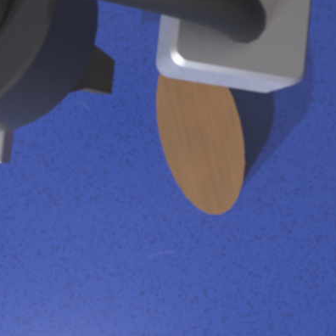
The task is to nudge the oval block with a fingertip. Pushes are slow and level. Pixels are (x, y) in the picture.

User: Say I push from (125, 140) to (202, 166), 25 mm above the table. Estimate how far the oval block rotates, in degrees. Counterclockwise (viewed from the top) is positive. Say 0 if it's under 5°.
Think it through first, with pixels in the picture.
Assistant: In the picture, it goes mostly right.
The center of mass is at (200, 132).
The push's line passes below the center of mass.
Pushing right, below the center of mass, turns it counterclockwise.
Answer: 30
